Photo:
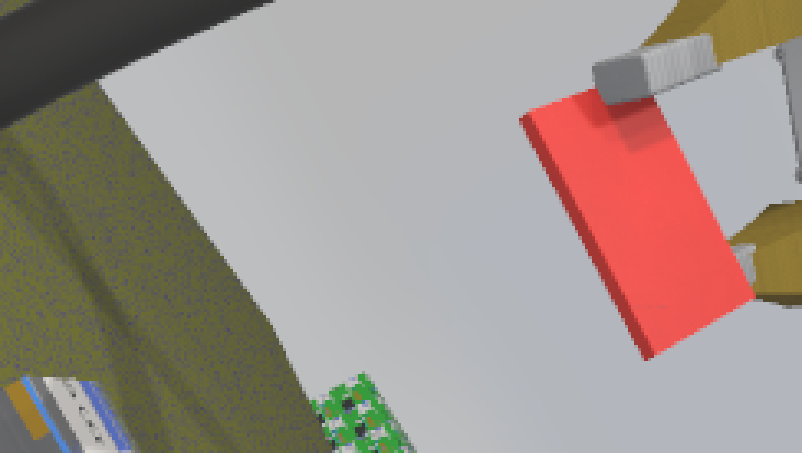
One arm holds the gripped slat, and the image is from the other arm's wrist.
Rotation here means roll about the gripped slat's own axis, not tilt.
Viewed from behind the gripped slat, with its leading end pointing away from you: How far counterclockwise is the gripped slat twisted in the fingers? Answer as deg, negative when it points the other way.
-19

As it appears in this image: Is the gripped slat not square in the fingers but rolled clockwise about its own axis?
no

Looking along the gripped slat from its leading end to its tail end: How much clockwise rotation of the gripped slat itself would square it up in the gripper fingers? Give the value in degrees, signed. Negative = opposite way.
19
